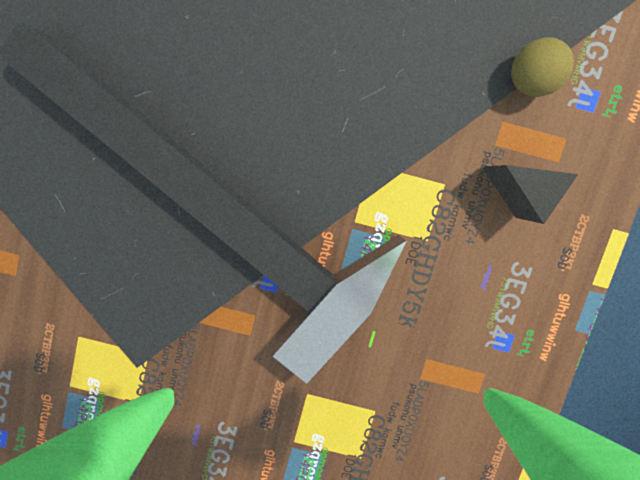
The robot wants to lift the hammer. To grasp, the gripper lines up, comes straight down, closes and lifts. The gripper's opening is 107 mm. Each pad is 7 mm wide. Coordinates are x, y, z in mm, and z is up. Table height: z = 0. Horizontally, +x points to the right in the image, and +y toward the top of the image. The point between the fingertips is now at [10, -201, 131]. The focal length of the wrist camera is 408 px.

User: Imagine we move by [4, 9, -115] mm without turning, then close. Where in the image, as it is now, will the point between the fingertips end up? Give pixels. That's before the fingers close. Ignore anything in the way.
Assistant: [333, 285]

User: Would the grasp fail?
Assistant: Yes.

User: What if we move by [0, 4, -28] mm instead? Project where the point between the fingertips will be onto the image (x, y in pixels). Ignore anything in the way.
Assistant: [327, 351]

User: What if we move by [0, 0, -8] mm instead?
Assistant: [327, 385]
